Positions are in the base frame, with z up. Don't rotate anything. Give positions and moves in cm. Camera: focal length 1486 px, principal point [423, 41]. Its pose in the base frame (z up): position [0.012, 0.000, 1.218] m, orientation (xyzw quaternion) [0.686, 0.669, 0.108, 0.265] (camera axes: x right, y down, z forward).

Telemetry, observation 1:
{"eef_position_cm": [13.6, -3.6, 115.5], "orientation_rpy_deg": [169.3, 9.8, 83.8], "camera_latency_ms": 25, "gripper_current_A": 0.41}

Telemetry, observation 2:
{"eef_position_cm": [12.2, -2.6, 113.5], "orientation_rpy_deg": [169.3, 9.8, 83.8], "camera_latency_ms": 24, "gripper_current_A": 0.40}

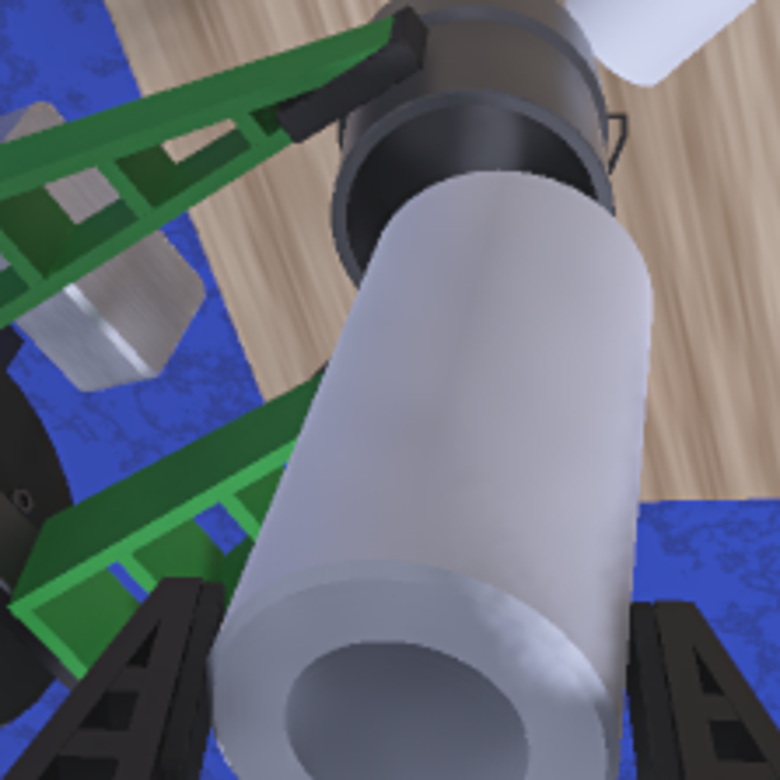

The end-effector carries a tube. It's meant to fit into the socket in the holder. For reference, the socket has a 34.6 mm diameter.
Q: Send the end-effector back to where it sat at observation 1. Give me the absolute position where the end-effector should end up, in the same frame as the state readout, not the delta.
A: [13.6, -3.6, 115.5]
